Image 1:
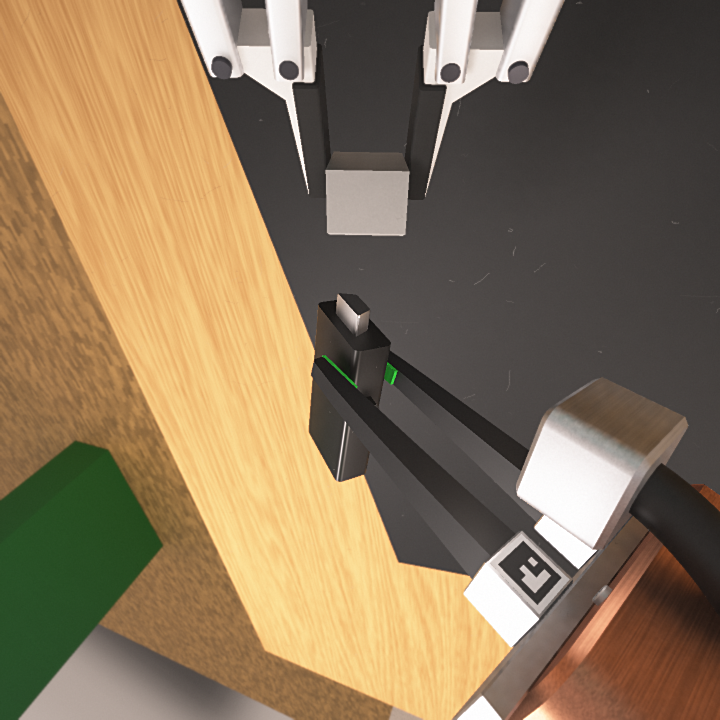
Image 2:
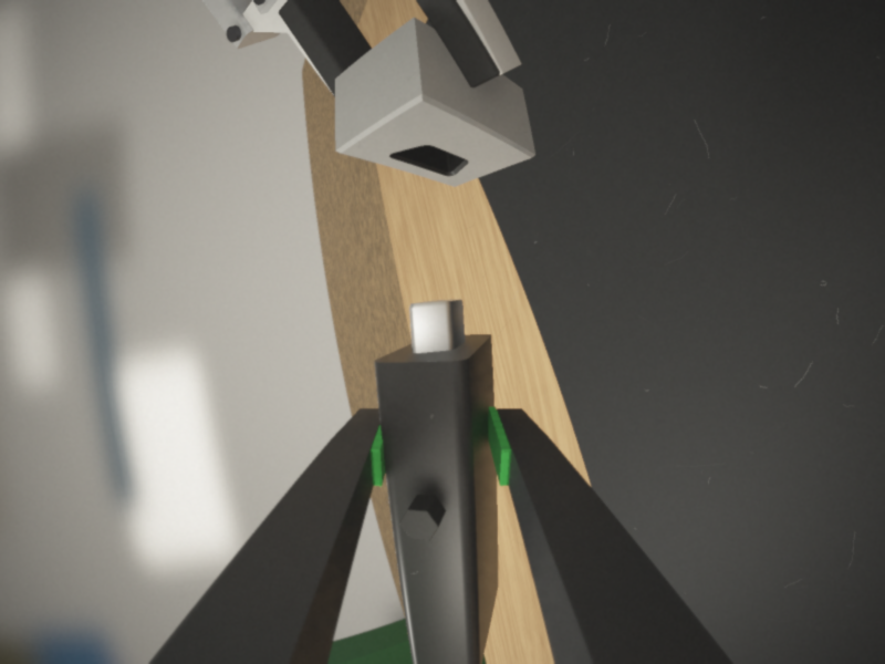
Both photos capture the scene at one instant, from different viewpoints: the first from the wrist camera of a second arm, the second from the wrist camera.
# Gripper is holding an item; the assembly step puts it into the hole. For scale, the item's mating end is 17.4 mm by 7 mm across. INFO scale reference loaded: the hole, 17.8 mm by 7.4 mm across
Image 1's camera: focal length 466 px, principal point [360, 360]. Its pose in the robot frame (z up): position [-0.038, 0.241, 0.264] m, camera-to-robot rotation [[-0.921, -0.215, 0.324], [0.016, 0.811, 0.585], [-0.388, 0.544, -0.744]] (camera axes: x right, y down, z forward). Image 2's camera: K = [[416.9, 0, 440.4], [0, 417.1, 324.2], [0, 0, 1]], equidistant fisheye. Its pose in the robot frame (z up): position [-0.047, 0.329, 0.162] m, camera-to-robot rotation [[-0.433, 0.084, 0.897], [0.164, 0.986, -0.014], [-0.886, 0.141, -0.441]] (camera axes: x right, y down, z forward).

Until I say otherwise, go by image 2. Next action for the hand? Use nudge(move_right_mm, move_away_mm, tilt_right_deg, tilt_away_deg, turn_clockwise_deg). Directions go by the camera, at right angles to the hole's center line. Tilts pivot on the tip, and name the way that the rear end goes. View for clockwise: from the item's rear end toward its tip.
nudge(1.8, 2.0, 2, -7, -28)
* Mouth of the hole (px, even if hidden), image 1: [356, 218]
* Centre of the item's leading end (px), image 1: [355, 302]
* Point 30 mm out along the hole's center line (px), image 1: [355, 300]
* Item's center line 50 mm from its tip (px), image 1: [342, 405]
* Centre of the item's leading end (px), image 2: [439, 300]
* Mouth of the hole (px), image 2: [434, 160]
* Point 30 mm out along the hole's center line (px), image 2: [449, 302]
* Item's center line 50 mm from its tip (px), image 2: [454, 533]
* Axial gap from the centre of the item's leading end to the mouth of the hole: 30 mm
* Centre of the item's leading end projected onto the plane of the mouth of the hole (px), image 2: [425, 157]
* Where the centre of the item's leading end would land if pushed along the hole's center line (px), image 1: [356, 220]
